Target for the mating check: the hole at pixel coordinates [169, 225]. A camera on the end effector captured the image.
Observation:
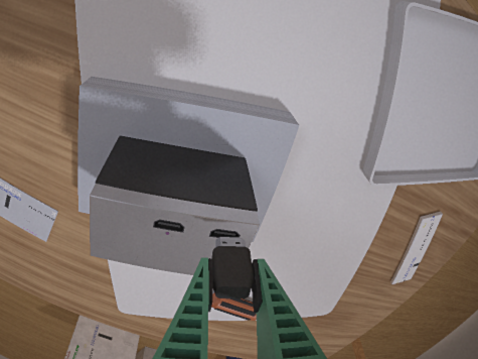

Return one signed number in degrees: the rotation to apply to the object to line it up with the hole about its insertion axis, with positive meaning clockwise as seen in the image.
9
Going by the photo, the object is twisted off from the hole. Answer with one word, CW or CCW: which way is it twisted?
CCW
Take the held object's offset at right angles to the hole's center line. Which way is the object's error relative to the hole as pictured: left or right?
Right
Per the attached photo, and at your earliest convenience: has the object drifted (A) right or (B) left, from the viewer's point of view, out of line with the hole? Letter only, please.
A
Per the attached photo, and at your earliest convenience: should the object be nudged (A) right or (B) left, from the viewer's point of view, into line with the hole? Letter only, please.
B
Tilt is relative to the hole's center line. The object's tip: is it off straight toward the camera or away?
Away, by 3°.
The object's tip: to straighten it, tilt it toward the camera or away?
Toward, by 3°.
